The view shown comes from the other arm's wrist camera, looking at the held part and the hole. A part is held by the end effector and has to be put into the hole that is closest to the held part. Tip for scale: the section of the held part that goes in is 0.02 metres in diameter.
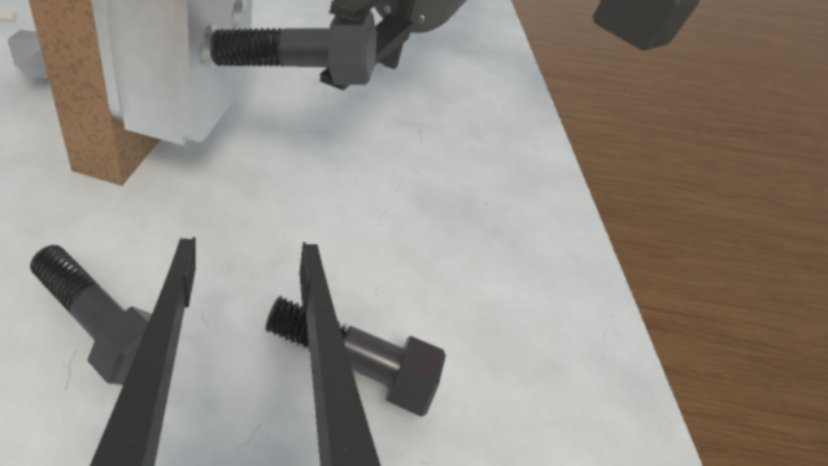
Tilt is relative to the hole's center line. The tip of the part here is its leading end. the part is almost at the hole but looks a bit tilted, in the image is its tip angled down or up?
its tip is angled down.

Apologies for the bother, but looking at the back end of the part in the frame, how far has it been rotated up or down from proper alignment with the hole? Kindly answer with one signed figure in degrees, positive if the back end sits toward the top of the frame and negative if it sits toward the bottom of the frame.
+12°

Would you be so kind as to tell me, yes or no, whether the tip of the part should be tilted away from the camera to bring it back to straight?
No

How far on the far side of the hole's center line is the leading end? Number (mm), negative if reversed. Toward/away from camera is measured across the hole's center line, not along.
-2.3

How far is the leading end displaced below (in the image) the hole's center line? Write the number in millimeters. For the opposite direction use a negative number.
-0.1

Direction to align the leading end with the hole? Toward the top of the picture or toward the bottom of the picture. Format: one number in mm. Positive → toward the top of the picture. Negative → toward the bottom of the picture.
-0.1
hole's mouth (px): x=208, y=45
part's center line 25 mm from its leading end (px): x=260, y=47
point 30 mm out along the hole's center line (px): x=260, y=58
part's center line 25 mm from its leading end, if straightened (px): x=260, y=57
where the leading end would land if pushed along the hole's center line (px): x=207, y=45
